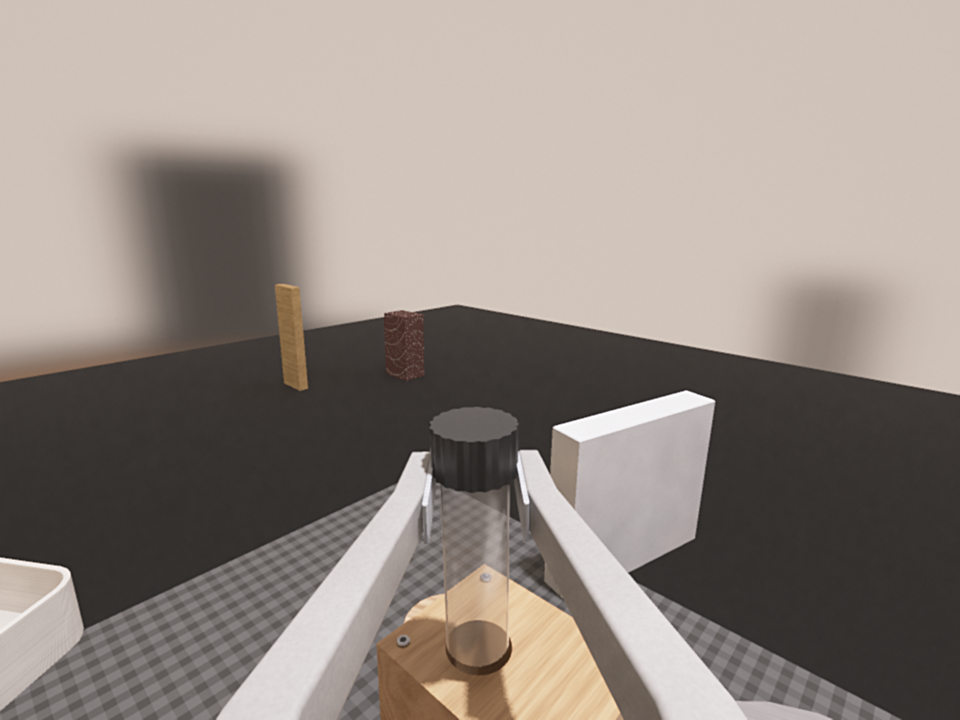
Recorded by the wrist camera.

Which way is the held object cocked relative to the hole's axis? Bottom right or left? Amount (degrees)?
1.5 degrees right

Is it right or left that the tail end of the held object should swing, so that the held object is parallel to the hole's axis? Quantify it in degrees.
1.5 degrees right

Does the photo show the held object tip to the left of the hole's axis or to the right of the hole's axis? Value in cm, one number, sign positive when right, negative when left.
-0.04

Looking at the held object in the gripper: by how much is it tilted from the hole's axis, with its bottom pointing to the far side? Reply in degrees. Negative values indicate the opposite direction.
-0.4

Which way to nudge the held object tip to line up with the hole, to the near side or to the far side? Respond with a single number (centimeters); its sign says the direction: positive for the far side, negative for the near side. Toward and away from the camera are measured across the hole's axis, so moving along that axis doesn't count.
0.34
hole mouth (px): [478, 646]
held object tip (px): [477, 642]
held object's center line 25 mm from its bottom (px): [476, 566]
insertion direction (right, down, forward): [-0.01, 0.96, 0.27]
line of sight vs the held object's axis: 45.2 degrees
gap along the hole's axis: 0.47 cm
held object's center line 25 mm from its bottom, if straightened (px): [478, 567]
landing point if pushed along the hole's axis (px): [477, 655]
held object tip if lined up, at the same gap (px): [479, 632]
